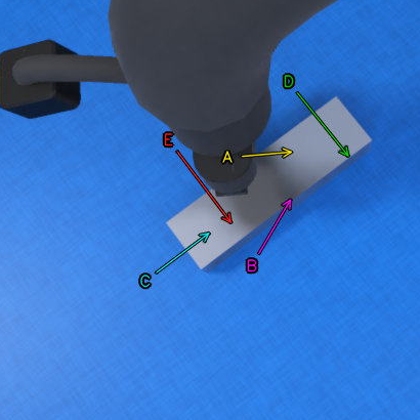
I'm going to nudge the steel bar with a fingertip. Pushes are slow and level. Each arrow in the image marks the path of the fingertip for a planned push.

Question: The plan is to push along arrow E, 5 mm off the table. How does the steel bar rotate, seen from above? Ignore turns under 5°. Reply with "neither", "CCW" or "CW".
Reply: CCW
